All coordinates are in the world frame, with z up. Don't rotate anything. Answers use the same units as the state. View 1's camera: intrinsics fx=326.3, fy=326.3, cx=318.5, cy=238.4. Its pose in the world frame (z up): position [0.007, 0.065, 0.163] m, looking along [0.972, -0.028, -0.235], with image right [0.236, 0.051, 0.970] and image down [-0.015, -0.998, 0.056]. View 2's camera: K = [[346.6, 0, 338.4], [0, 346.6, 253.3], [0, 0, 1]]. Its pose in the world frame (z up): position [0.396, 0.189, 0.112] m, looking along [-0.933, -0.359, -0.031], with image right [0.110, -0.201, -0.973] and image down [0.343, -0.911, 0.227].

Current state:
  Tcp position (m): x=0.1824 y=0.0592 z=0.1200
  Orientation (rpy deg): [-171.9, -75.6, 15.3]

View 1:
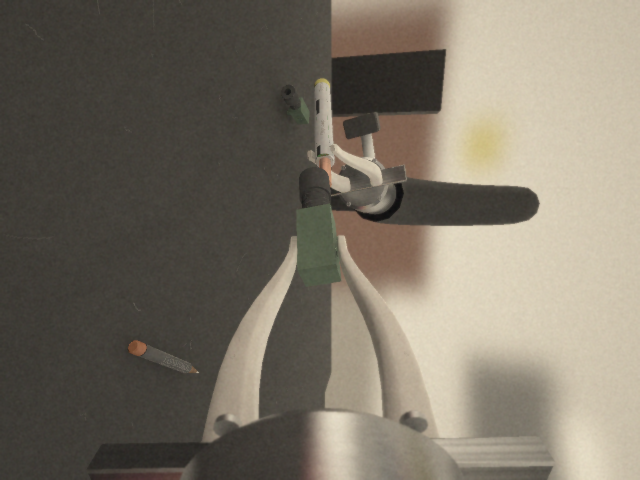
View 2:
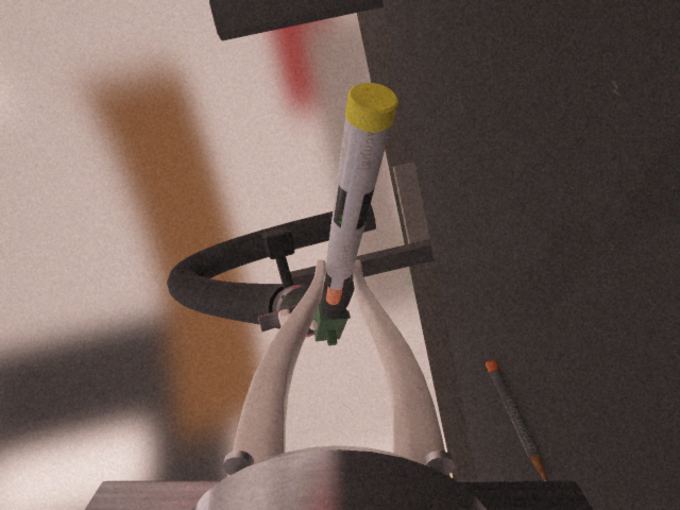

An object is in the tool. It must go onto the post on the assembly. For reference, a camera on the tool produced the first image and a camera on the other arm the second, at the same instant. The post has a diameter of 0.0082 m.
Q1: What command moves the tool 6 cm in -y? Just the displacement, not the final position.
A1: x=0.0000 y=-0.0600 z=0.0000

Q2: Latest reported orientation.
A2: [-171.9, -75.6, 15.3]
